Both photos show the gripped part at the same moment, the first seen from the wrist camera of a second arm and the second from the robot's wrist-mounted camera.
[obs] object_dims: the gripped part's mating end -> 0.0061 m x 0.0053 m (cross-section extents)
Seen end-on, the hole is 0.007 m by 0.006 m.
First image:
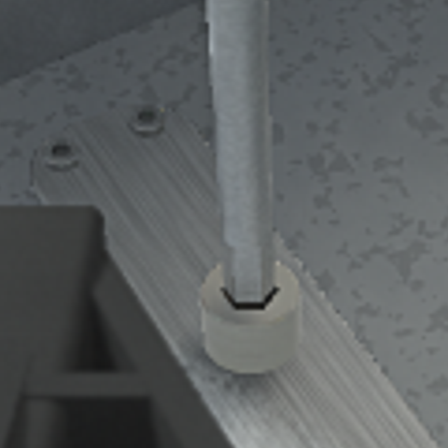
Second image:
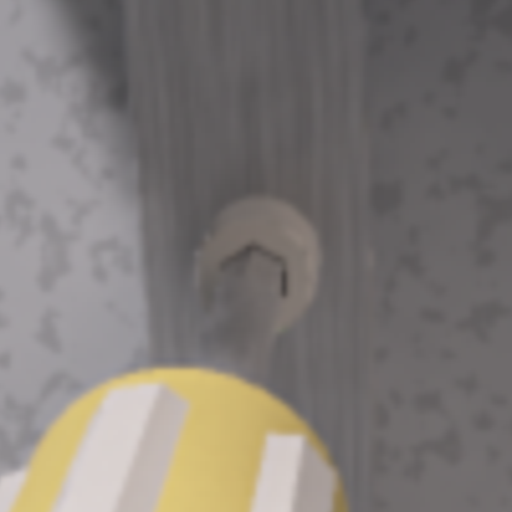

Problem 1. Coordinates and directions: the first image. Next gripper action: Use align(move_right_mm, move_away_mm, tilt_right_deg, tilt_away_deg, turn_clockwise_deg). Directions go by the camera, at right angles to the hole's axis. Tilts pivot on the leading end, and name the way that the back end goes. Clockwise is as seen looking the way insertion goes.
align(0.0, -0.2, 0, 0, 0)
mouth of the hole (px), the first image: [249, 290]
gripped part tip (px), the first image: [249, 288]
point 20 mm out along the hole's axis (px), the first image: [244, 169]
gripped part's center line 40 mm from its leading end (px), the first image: [237, 31]
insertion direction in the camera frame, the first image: [0.03, 0.62, 0.78]
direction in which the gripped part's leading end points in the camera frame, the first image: [0.03, 0.62, 0.78]
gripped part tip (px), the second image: [255, 277]
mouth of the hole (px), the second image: [254, 278]
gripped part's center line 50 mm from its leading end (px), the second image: [204, 458]
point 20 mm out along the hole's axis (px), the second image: [238, 340]
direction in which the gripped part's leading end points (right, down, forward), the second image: [0.03, -0.48, 0.88]
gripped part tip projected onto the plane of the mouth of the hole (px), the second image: [255, 277]
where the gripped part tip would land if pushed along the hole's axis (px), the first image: [249, 289]

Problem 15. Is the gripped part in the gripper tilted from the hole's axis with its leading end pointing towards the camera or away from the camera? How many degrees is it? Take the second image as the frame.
towards, 0.1 degrees

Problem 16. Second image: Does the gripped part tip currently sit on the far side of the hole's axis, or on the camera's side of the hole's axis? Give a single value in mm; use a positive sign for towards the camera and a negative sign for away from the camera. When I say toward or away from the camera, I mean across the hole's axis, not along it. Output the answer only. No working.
0.2
